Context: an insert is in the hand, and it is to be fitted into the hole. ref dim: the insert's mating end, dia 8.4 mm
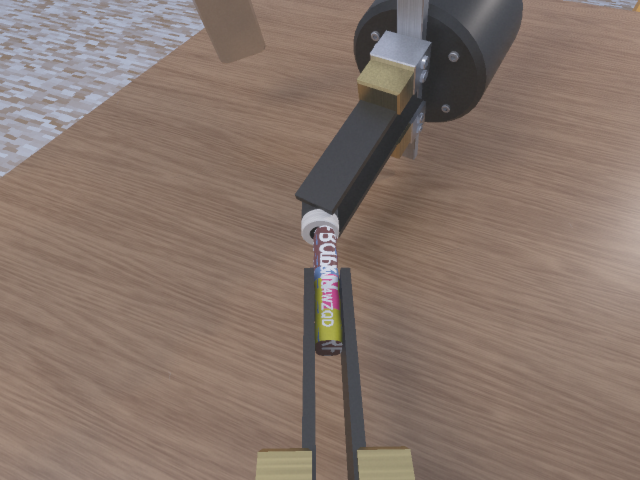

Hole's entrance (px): x=320, y=233
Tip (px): x=324, y=232
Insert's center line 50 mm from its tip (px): x=328, y=338
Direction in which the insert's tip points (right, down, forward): [-0.02, -0.74, 0.67]
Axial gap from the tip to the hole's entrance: 0.0058 m
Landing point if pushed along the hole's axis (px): x=324, y=222

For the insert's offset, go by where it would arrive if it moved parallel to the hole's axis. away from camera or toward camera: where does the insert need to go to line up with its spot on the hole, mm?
away from camera, 6.9 mm

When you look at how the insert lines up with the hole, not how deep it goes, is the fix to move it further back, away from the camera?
Yes
